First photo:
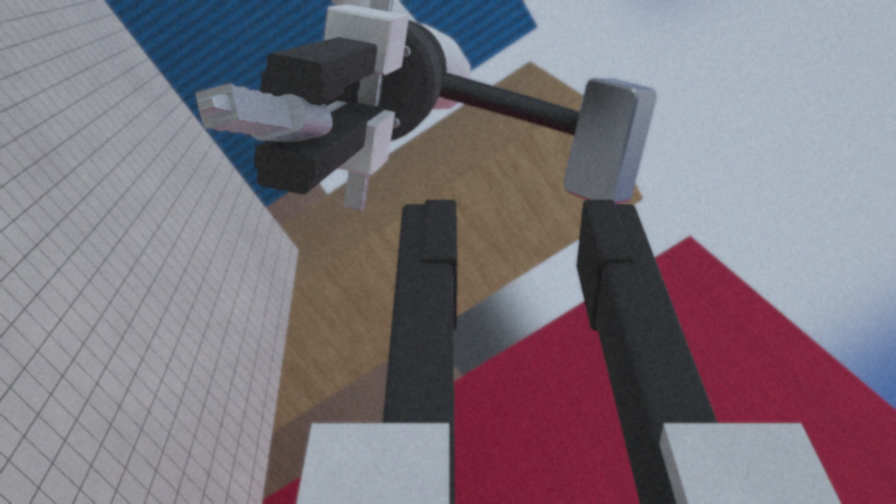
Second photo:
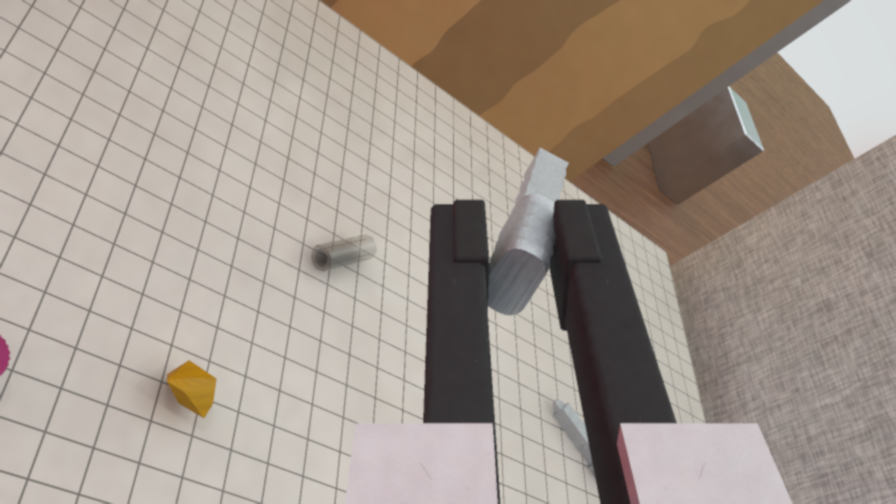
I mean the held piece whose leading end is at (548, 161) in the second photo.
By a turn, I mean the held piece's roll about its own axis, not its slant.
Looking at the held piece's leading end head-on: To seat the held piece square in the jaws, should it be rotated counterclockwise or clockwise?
clockwise
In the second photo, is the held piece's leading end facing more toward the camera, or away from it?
away
